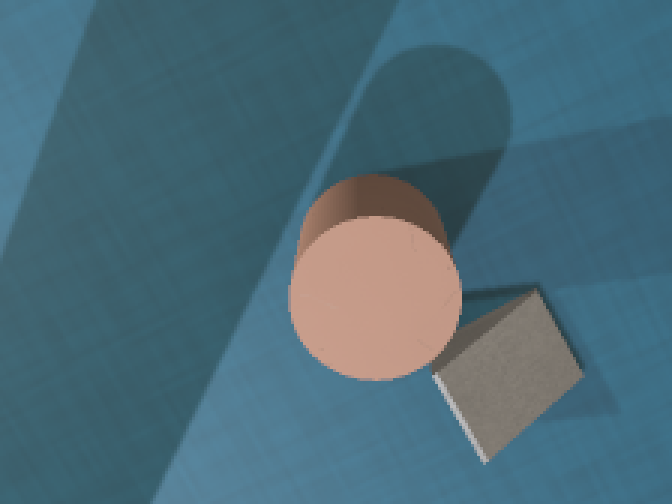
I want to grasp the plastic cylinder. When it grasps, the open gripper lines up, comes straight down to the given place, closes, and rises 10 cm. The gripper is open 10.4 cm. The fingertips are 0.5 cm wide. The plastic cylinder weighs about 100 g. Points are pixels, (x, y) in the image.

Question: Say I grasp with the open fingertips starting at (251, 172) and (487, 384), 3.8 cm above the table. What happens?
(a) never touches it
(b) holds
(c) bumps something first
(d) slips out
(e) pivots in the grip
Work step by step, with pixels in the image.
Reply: Way in: clear.
The fingers overlap it by 1.6 cm from their tips.
Width at the pads: 5.1 cm
Once gripped, the pads press on it head-on.
Weight: about 100 g
Center of mass: (373, 270), 0.1 cm horizontally from the middle of where it's gripped
The pads can hold that.
Answer: b
